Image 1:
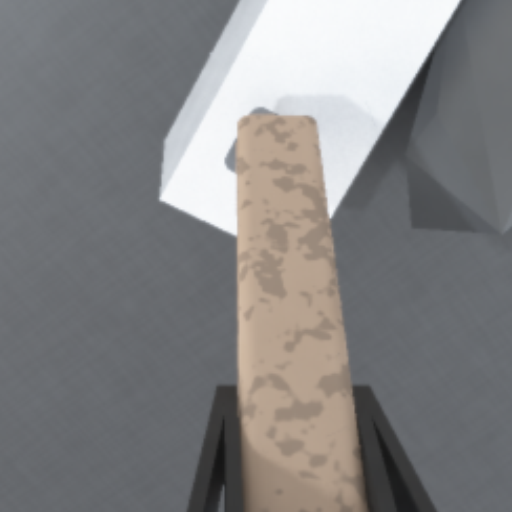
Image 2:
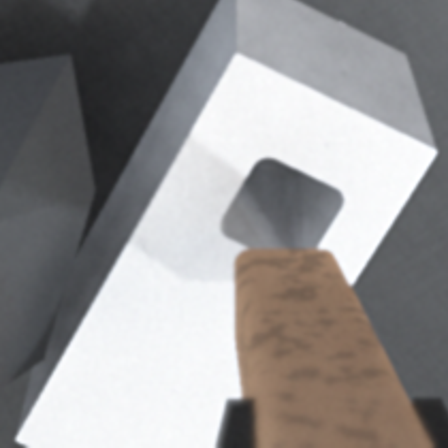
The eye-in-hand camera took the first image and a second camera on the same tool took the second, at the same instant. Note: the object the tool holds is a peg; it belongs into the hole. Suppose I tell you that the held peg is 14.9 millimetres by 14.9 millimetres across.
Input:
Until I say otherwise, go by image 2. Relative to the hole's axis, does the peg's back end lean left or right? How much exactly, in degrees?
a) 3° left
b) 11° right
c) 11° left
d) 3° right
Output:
d
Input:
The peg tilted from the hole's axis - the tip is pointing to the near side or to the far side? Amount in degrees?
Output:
19° to the far side
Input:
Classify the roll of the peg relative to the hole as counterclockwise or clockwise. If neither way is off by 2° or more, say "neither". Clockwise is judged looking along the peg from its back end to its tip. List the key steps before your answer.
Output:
Across its tip, its midline runs from (233, 301) to (338, 300)
Matched to the hole, that would run from (239, 277) to (332, 325)
So it's rolled about 28° counterclockwise
Final answer: Counterclockwise
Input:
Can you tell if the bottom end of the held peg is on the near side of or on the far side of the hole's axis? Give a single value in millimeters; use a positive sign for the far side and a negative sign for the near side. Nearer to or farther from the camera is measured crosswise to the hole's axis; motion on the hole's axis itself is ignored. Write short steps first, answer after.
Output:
Image 2: tip at (286, 301), hole at (282, 213)
Image 1: tip at (276, 146), hole at (270, 150)
Let g be the gap along the axis, d the offset away from image 2's camera, and s the offset to the right in image 2
s ≈ -0.3 mm
In image 2 it looks 12.2 mm out along the axis: 0.5 g + 0.87 d = 12.2
In image 1 it looks -0.6 mm out along the axis: 0.35 g - 0.92 d - 0.15 s = -0.6
Solving: g = 13.9 mm, d = 6.0 mm
Final answer: 6.0
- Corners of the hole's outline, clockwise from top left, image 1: (255, 102), (321, 135), (285, 197), (219, 166)
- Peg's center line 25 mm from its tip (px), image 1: (282, 241)
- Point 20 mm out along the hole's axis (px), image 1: (279, 188)
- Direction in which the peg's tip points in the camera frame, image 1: [0.02, -0.55, 0.84]
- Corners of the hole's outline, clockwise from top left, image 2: (261, 151), (351, 194), (302, 273), (213, 231)
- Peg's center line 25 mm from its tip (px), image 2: (301, 353)
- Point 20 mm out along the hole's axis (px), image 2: (287, 287)
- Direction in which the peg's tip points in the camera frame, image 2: [-0.02, 0.02, 1.00]
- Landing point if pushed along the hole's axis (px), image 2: (282, 248)
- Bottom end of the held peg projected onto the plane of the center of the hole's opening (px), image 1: (270, 123)
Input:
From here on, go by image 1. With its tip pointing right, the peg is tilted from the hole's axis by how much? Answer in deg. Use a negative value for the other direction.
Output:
6
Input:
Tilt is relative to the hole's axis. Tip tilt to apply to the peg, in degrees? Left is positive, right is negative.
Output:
+6°
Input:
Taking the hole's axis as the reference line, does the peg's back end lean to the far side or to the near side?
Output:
Far side
